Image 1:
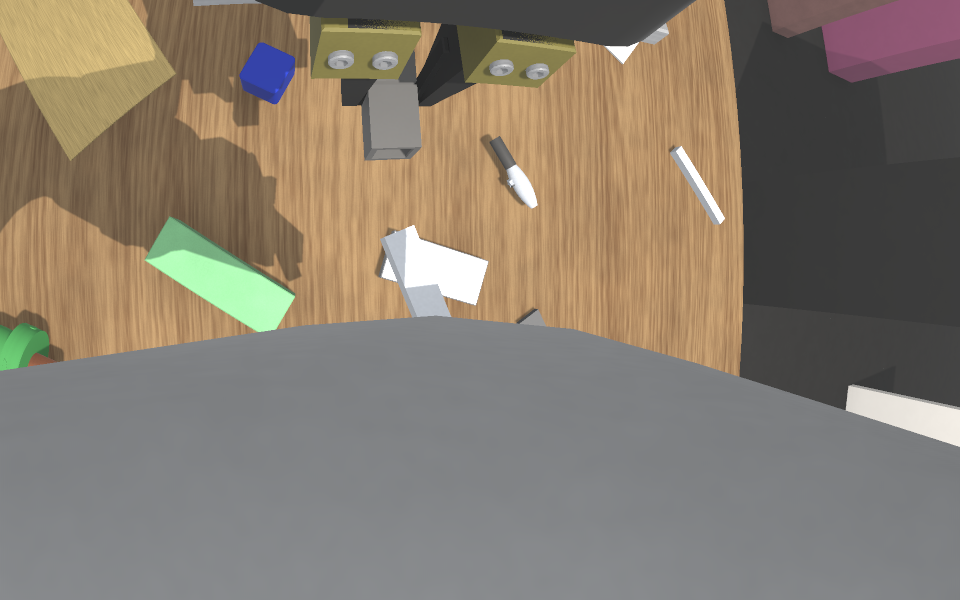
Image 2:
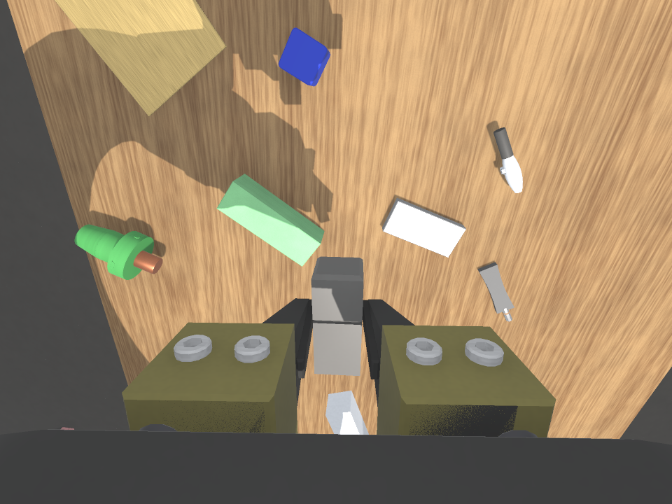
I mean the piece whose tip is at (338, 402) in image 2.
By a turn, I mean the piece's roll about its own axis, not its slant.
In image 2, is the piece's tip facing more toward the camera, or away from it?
toward

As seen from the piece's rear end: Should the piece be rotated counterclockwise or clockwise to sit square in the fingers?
counterclockwise

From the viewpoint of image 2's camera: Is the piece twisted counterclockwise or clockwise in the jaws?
counterclockwise
